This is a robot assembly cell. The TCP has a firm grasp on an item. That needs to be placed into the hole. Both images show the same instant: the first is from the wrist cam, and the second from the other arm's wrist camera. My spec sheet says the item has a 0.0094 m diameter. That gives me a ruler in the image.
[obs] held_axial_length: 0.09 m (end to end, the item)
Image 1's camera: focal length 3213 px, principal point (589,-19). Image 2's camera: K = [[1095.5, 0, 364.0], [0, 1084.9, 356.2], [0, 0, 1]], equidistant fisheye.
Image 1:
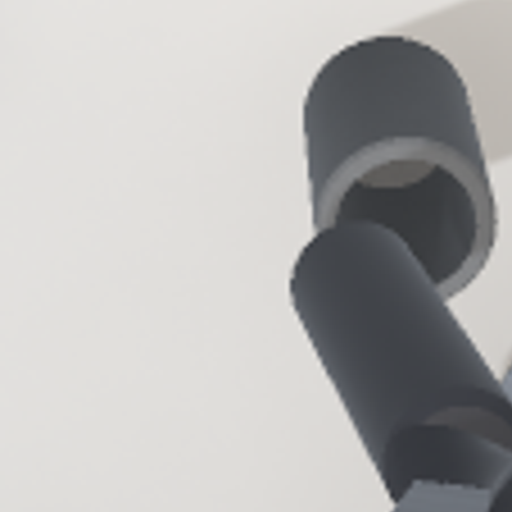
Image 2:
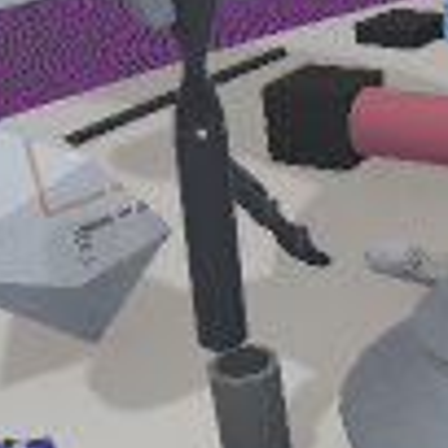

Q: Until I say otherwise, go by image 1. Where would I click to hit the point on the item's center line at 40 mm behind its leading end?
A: (459,462)

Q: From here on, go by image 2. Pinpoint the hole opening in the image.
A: (242,362)

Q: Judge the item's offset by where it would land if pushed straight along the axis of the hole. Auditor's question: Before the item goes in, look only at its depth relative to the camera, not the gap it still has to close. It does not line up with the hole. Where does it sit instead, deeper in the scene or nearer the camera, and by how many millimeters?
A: Nearer the camera, 4 mm

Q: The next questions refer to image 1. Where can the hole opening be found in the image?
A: (406,226)

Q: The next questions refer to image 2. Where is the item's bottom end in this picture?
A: (223,343)

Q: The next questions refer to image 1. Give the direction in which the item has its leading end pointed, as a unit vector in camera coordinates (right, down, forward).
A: [-0.23, -0.19, 0.95]

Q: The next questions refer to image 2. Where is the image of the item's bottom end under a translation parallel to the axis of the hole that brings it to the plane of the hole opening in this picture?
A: (228,374)

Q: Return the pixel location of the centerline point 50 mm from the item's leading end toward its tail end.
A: (194,72)

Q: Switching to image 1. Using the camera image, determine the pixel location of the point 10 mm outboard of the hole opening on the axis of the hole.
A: (415,276)

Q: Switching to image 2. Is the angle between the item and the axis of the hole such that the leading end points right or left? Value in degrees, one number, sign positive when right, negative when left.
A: -3

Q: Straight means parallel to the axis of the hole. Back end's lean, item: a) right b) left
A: a

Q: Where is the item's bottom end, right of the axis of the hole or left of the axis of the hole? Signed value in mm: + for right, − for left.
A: -3

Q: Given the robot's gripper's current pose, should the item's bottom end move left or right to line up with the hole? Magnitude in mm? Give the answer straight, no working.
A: right, 3 mm

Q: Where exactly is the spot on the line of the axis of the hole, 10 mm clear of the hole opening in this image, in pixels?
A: (235,316)

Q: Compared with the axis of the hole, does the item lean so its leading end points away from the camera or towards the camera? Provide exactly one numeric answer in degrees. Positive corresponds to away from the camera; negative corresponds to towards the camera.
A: -8

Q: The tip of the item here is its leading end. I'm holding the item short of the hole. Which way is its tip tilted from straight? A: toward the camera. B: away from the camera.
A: A

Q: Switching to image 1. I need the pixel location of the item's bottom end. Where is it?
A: (352,280)

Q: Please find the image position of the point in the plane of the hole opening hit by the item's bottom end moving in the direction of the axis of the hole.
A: (348,245)
